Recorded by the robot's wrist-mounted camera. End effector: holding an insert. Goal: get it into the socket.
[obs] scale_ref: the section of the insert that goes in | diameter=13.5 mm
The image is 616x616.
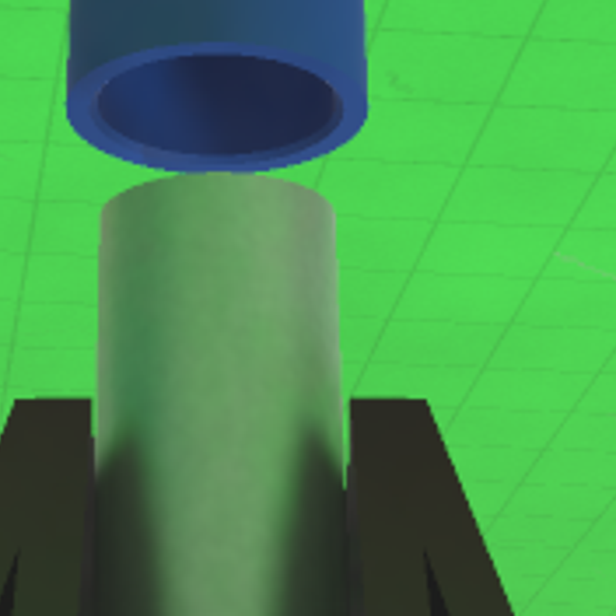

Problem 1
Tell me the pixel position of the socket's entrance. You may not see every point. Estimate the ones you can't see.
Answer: (216, 111)

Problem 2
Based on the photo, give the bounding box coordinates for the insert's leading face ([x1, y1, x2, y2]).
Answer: [100, 172, 334, 261]

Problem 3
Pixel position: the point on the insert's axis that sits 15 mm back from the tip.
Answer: (219, 485)

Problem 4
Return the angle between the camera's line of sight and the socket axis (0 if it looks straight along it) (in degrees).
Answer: 65

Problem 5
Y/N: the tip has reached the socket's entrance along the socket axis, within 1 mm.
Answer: No

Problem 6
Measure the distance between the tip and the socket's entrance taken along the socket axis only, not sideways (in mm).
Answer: 6.6

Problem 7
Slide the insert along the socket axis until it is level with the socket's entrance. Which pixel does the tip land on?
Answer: (217, 111)
